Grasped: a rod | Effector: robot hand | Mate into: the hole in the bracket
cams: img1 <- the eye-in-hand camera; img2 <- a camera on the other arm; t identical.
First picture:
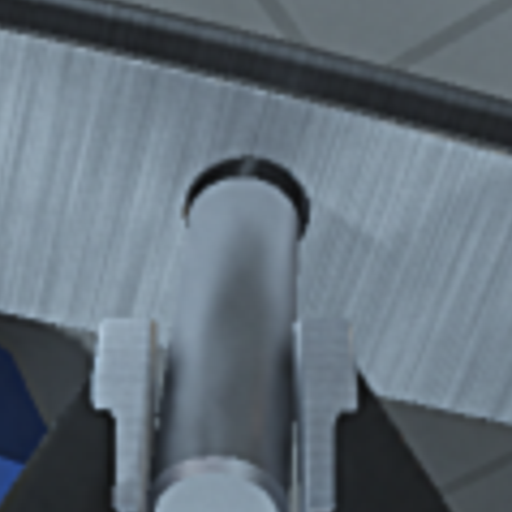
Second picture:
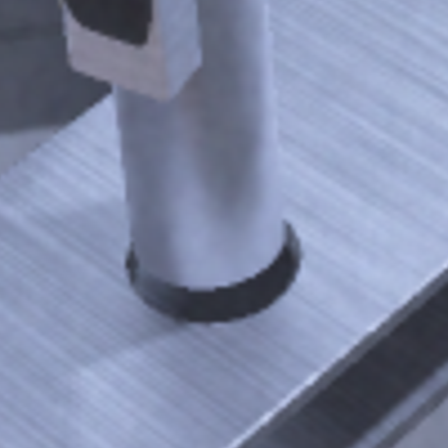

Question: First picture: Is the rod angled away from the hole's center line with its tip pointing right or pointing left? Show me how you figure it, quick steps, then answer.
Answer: Tip at (243,221)
50 mm back along its center line: (222,455)
If it were straight, that would be at (246,445)
The difference has a component of 24.0 px left
At about 8.97 px/mm, that's 24.0 / 8.97 = 2.7 mm
Its tail end leans asin(2.7 / 50) = 3° that way, so its tip points right
Answer: right
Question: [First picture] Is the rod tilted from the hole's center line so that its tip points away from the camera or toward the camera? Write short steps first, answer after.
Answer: If it were straight, the rod would be seen about 30° from end-on
It's seen about 32° from end-on
Its tail end leans 32 - 30 = 2° away from the camera, so its tip points toward the camera
Answer: toward
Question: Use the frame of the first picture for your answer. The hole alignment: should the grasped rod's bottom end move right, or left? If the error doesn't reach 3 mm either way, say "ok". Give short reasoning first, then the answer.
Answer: Tip at (243,221), hole at (246,212)
Gap along the axis ≈ 1.4 mm
Pushed straight in, it lands at (243,216)
Its miss has a component of 3.5 px left
Scale that way ≈ 7.09 px/mm
Offset = 3.5 / 7.09 = 0.5 mm
Answer: ok
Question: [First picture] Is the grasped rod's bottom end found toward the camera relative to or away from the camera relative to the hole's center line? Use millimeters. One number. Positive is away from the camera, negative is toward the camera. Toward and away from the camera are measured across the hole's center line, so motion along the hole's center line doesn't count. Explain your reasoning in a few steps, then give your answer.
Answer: The first picture: tip at (243,221), hole at (246,212)
The second picture: tip at (209,243), hole at (213,258)
Let g be the gap along the axis, d the offset away from the first picture's camera, and s the offset to the right in the first picture
s ≈ -0.5 mm
In the first picture it looks 1.3 mm out along the axis: 0.49 g + 0.87 d = 1.3
In the second picture it looks -0.3 mm across the axis (right is positive): -0.84 d - 0.55 s = -0.3
Solving: g = 1.4 mm, d = 0.7 mm
Answer: 0.7
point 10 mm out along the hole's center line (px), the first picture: (247,248)
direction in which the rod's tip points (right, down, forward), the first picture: [0.08, -0.61, 0.79]
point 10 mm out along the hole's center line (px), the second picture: (206,189)
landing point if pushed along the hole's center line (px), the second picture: (210,252)
